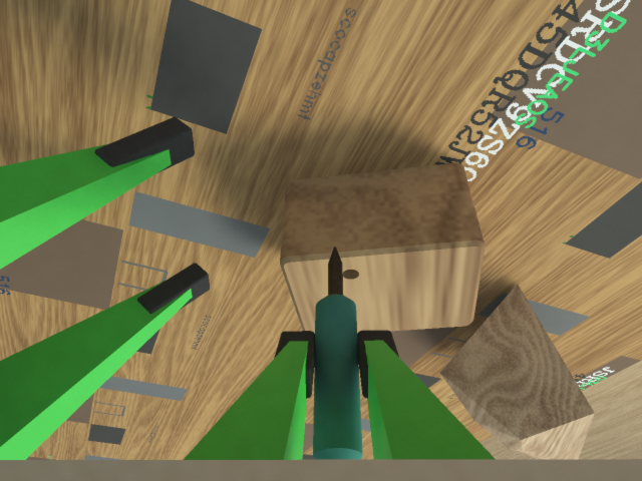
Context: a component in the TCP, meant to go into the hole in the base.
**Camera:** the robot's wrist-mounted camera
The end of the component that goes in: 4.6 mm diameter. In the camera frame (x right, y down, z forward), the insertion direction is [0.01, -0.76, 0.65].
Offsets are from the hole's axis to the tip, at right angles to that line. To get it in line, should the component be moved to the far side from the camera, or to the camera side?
To the far side from the camera, 15 mm.

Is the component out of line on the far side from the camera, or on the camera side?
On the camera side, 15 mm.

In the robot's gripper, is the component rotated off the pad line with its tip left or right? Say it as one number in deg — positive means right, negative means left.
0

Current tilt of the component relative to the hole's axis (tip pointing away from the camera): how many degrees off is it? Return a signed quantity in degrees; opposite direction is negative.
0

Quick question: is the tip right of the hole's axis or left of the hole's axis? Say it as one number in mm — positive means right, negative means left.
-5

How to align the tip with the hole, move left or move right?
right

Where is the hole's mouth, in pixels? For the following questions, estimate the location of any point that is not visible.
(350, 274)

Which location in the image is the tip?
(335, 247)

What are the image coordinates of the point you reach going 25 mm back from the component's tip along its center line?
(335, 313)

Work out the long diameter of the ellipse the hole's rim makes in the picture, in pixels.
17 px

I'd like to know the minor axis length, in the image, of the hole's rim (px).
10 px

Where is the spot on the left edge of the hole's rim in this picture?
(342, 274)

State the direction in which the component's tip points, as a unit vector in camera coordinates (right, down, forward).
[0.01, -0.76, 0.65]

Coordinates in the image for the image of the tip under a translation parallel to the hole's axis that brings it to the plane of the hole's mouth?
(335, 246)

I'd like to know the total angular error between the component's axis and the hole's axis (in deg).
0°
